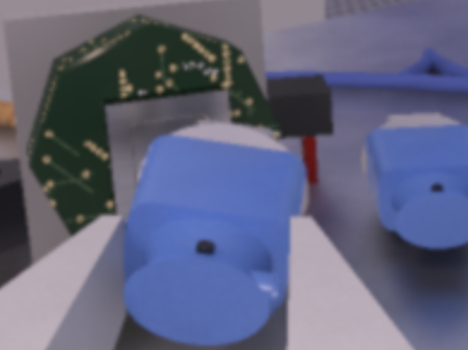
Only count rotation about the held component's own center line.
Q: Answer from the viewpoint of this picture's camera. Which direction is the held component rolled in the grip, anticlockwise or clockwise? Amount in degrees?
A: clockwise, 8 degrees
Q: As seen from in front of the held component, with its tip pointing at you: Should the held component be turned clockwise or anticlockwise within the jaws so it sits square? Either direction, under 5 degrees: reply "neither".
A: clockwise
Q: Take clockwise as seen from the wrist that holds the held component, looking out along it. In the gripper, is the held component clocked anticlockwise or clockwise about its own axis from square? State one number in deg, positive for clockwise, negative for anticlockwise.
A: 8
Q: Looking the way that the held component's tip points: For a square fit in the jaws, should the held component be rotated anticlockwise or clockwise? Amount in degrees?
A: anticlockwise, 8 degrees
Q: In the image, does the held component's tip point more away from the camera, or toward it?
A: away
